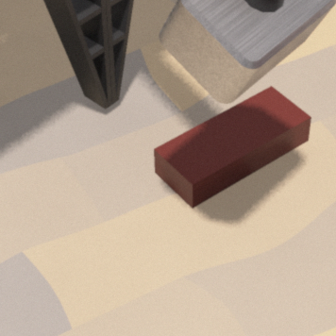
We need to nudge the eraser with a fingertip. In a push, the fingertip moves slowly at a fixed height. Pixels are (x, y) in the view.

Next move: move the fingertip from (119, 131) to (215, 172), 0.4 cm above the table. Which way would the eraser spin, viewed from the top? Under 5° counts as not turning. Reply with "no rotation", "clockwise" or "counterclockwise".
counterclockwise
